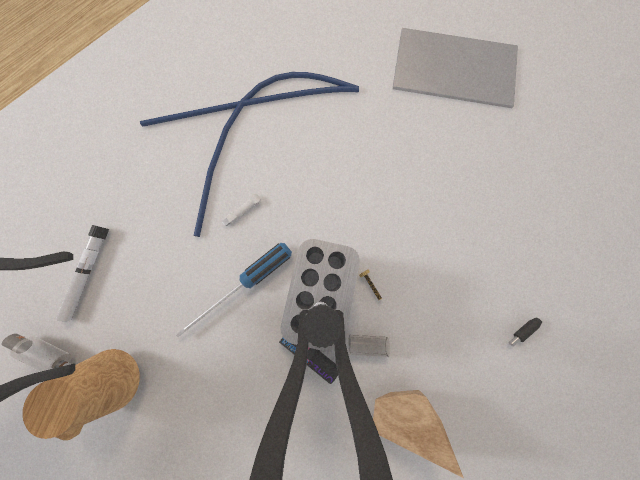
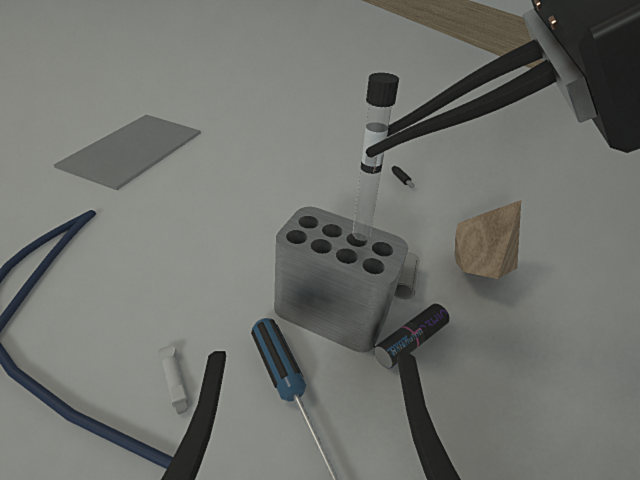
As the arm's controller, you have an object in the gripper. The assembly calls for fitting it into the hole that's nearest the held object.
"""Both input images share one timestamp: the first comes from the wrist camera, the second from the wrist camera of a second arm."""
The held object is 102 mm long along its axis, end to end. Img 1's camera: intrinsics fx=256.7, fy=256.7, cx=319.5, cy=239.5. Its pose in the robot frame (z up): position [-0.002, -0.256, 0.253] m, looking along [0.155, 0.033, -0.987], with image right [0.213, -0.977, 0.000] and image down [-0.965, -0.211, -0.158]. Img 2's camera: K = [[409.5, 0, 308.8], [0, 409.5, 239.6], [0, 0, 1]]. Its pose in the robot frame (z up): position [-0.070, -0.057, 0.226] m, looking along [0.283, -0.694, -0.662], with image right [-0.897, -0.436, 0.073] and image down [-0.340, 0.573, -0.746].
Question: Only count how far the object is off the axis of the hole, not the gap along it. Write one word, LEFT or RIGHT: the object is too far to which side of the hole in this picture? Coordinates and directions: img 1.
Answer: LEFT

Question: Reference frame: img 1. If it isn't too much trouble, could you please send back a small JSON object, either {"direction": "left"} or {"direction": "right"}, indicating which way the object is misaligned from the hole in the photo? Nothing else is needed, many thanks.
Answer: {"direction": "left"}

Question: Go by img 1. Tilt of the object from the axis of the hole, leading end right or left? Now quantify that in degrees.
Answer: 0°

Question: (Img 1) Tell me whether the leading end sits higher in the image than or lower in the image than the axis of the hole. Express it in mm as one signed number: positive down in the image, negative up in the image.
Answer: 2

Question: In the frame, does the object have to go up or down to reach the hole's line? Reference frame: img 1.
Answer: It has to go up in the frame.
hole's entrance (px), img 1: [327, 305]
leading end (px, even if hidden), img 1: [320, 309]
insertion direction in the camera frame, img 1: [0.00, 0.16, 0.99]
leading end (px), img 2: [361, 235]
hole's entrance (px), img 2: [357, 239]
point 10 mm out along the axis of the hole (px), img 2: [359, 228]
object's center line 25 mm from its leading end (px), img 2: [365, 204]
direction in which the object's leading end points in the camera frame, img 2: [-0.03, 0.76, 0.65]
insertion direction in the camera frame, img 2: [-0.07, 0.75, 0.66]
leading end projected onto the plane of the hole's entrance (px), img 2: [359, 245]
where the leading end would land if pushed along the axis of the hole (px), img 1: [320, 308]
